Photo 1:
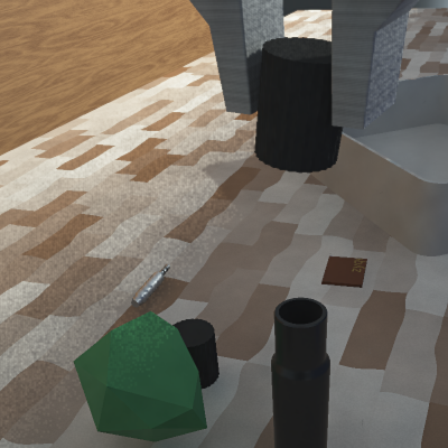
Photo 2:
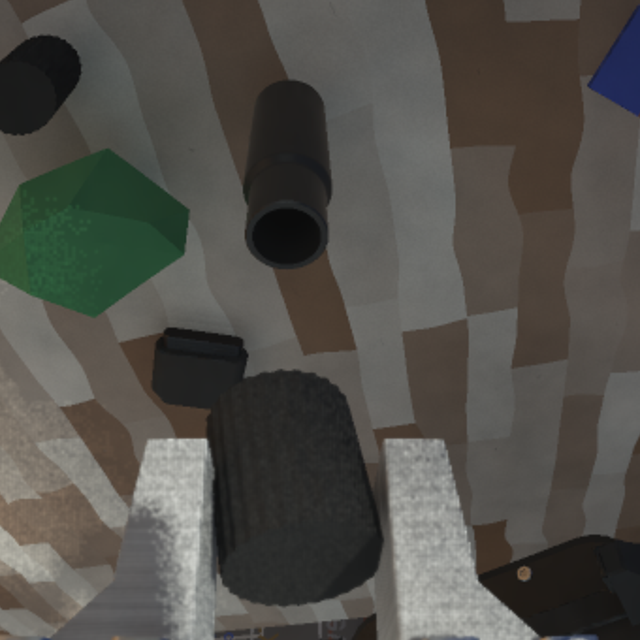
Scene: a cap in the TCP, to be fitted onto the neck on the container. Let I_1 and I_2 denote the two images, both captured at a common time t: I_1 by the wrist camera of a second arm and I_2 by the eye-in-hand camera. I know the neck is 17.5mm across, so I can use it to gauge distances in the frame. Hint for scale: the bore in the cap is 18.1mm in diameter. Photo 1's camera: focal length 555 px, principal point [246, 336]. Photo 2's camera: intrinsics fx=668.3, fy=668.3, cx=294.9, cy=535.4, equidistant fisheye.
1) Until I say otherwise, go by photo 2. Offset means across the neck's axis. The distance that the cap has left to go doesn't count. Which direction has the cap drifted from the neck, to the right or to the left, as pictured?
It has drifted to the left.
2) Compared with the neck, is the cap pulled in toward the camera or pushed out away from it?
Pushed out
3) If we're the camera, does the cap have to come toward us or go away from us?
toward us
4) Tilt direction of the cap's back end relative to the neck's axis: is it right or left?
Right
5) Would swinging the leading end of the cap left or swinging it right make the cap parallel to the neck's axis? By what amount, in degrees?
9 degrees right
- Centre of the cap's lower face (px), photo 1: [295, 154]
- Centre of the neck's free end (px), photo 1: [300, 311]
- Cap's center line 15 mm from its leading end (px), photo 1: [303, 97]
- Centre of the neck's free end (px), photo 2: [286, 237]
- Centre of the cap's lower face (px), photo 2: [278, 422]
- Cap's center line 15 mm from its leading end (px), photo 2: [292, 500]
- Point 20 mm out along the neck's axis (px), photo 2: [285, 293]
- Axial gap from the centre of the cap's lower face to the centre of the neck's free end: 52 mm
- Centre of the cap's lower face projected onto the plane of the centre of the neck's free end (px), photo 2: [282, 241]
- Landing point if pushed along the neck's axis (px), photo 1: [296, 312]
